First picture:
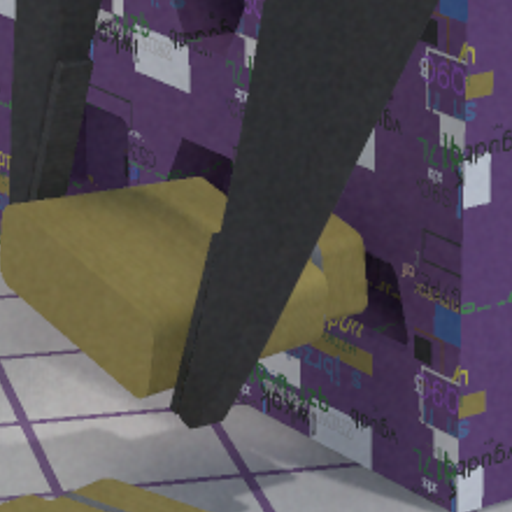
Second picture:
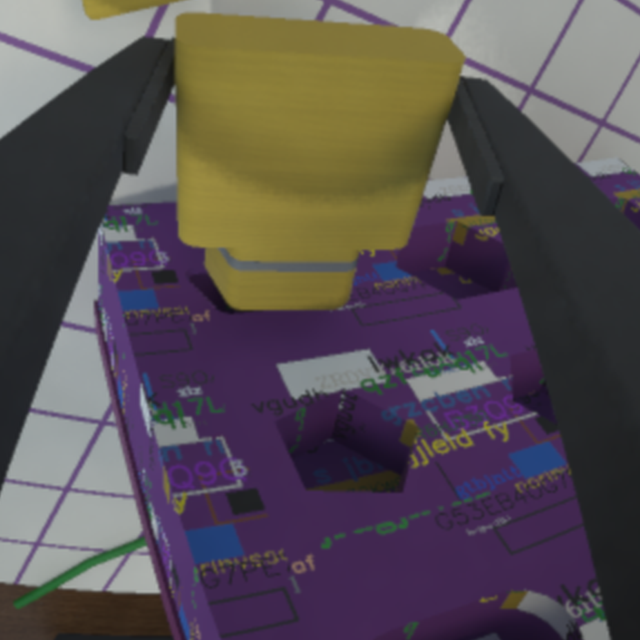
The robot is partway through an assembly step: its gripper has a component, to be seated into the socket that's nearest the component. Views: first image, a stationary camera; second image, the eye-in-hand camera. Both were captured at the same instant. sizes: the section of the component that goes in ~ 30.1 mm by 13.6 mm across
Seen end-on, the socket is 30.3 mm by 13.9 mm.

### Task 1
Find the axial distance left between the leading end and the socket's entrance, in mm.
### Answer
7.3
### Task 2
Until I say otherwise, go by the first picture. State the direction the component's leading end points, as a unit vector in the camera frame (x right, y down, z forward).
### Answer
[0.79, -0.23, 0.57]
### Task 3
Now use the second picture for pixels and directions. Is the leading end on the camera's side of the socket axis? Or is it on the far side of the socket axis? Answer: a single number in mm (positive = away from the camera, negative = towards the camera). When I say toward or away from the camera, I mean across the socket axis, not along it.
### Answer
-9.7
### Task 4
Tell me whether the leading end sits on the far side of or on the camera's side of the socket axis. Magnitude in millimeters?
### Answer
9.7 mm to the camera's side
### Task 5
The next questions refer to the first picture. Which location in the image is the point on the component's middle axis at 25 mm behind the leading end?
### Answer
(206, 269)
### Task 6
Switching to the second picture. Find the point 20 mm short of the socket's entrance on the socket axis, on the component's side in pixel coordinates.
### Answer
(277, 204)
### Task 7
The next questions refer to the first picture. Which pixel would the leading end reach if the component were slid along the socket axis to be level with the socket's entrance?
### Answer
(356, 234)
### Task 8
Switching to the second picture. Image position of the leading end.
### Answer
(283, 288)
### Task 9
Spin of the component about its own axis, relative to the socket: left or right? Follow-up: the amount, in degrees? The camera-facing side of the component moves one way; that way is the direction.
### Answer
11° left
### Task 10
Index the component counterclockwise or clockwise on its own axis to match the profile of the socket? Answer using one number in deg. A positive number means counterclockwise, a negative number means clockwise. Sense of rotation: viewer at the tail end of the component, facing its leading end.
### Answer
11
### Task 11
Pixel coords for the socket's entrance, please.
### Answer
(266, 284)
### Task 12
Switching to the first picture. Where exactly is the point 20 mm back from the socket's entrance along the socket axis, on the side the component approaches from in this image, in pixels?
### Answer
(262, 309)
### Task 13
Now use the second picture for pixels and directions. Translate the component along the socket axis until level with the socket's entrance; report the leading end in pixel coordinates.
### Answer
(279, 316)
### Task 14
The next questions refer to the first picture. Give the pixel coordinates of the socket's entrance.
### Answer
(353, 287)
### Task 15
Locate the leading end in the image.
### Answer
(323, 241)
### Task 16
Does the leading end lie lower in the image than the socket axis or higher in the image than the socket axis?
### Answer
Higher
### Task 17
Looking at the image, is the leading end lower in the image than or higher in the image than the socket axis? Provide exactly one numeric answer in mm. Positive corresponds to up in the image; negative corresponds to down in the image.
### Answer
9.1
